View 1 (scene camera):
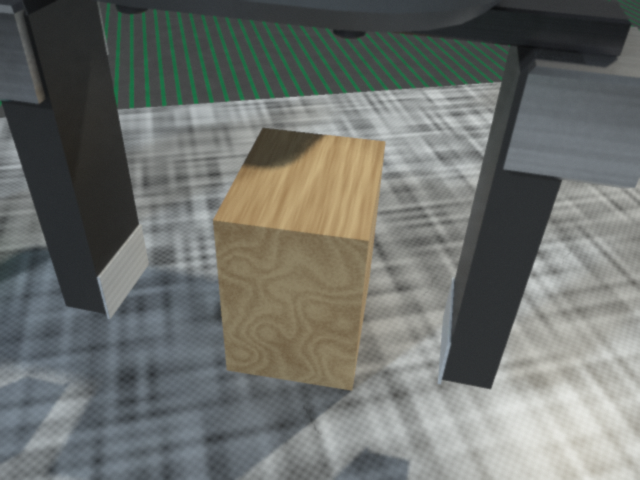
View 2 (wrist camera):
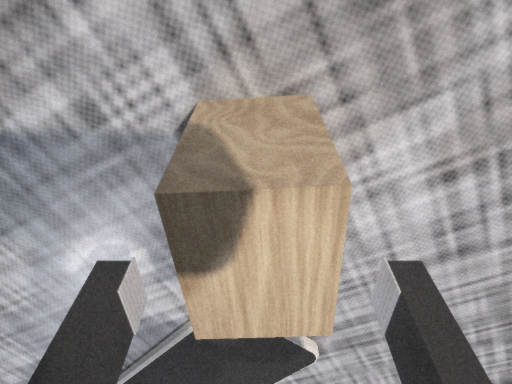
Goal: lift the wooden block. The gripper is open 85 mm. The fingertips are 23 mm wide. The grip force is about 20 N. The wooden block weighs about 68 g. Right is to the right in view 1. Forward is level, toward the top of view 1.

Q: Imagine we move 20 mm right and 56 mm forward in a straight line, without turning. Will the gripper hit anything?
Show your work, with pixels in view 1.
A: Path of the gripper's tip: [279, 318] to [346, 202]
Height above the table: 32 mm to 32 mm
Nothing is in the way.
Answer: No.
